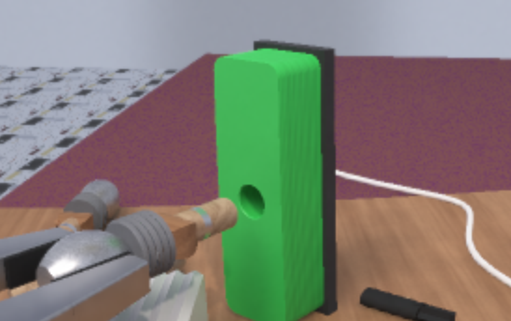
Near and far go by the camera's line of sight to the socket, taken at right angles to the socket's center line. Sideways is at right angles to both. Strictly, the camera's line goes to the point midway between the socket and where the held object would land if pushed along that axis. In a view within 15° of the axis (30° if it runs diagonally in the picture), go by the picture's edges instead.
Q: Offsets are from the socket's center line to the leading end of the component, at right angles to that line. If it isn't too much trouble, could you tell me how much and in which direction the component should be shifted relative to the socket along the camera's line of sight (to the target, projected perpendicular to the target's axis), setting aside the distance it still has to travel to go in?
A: 5 mm away from the camera
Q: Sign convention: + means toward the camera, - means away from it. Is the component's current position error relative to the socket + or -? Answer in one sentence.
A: The error is +.
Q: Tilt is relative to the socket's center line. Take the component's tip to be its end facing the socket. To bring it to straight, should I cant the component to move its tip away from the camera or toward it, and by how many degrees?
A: Tip toward the camera, 4°
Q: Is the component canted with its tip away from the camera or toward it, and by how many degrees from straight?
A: Tip away from the camera, 4°
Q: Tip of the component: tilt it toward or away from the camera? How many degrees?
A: Toward, 4°
